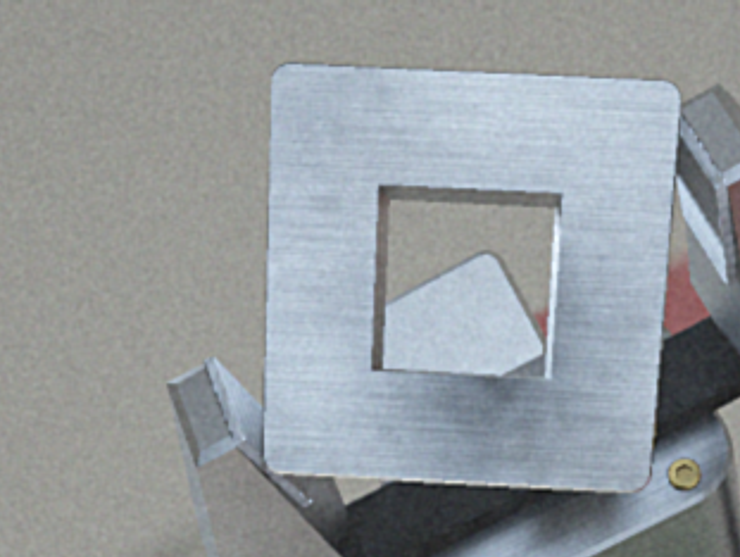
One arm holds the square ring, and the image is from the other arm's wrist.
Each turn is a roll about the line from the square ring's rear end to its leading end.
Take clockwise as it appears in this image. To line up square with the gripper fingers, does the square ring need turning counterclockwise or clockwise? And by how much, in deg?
30° counterclockwise
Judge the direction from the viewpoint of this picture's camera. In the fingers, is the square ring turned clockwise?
yes
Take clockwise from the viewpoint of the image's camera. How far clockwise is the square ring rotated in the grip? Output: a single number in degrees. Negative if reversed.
30
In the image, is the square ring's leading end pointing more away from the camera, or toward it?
toward
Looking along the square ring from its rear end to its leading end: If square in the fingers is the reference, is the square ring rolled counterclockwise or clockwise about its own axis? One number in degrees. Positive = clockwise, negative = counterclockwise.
-30
